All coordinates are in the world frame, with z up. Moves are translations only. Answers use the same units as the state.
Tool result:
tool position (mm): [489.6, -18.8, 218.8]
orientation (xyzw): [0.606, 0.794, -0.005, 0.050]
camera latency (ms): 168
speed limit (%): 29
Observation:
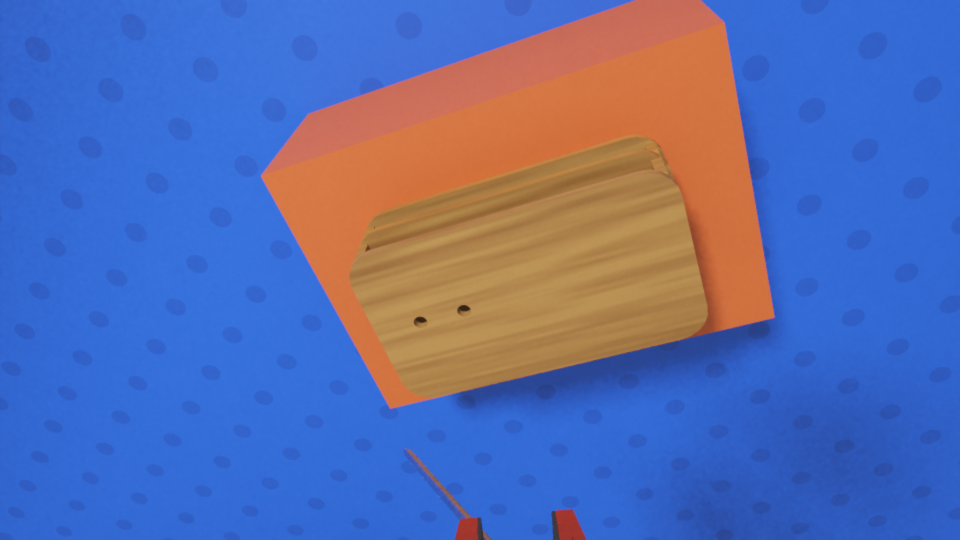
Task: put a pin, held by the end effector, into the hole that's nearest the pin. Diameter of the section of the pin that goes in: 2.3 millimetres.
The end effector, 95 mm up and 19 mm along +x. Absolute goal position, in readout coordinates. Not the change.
[508.6, -18.8, 313.8]
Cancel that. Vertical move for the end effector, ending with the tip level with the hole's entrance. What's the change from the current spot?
[0.0, 0.0, -49.4]
